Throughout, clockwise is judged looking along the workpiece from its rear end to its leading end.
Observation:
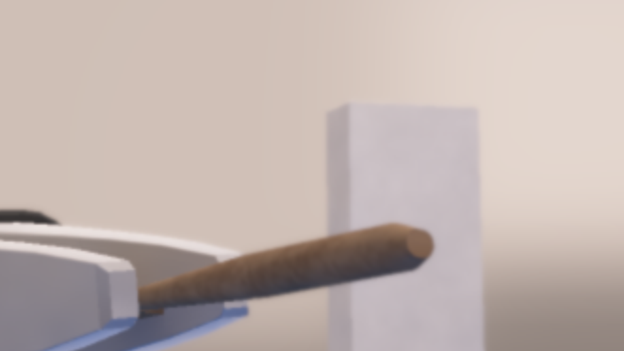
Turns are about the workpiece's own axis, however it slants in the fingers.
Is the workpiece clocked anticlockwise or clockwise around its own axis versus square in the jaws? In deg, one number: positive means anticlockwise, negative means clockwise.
11
